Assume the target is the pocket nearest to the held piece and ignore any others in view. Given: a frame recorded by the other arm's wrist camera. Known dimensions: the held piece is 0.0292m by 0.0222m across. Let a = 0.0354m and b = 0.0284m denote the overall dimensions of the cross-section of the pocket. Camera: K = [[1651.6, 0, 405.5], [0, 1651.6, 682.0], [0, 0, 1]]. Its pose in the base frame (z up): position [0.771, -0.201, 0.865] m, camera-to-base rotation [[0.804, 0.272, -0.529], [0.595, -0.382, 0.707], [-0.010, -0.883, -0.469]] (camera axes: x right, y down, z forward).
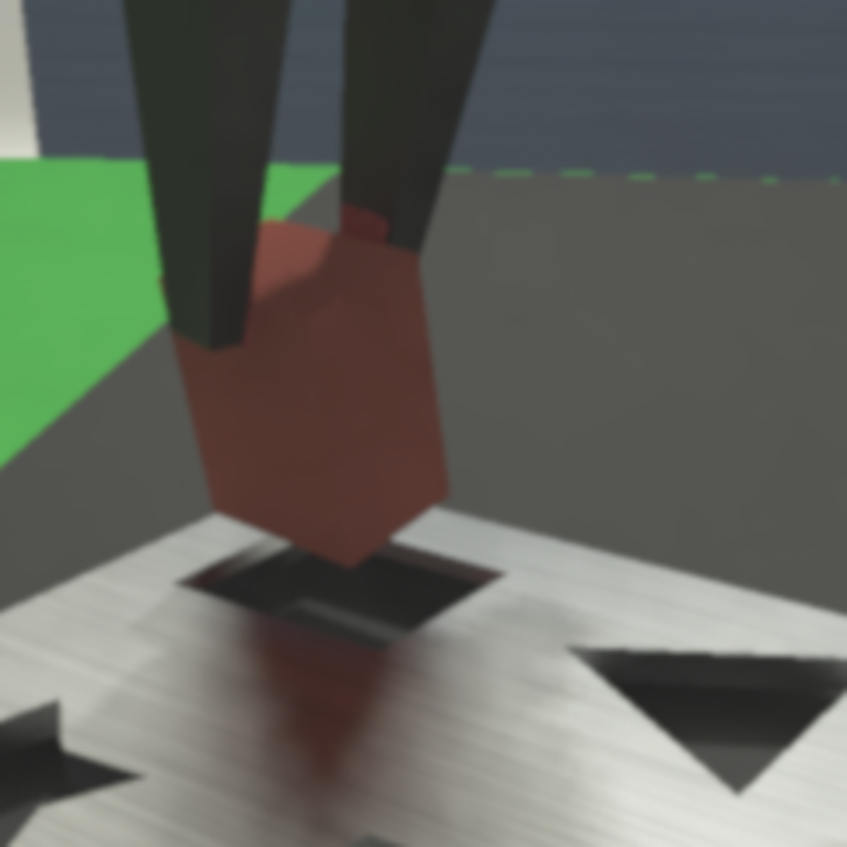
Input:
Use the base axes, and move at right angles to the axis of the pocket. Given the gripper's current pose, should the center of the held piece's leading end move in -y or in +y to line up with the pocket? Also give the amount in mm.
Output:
-y, 5.0 mm

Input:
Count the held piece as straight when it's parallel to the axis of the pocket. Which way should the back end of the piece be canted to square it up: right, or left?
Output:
It should be canted right.

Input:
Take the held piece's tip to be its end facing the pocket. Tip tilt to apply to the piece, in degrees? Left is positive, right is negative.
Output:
+7°

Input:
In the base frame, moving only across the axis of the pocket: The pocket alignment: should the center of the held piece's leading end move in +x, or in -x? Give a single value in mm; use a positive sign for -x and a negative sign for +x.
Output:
-5.6

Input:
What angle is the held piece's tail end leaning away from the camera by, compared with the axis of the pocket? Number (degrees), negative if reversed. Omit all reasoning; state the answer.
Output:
-10

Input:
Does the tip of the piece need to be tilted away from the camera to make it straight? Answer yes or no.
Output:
no

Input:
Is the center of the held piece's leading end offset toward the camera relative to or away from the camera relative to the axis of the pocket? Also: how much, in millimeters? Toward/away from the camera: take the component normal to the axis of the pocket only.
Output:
away, 7.5 mm

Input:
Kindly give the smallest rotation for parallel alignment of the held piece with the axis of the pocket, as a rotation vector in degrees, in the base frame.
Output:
[-12, 0, 0]

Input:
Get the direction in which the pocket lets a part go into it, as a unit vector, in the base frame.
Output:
[0.00, 0.00, -1.00]
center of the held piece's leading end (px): x=331, y=504
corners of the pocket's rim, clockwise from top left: x=190, y=582, x=310, y=522, x=491, y=574, x=377, y=643
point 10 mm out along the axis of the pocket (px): x=339, y=516
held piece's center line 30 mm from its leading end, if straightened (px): x=324, y=309
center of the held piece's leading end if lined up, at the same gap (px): x=339, y=522
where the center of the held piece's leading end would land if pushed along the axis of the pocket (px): x=332, y=558
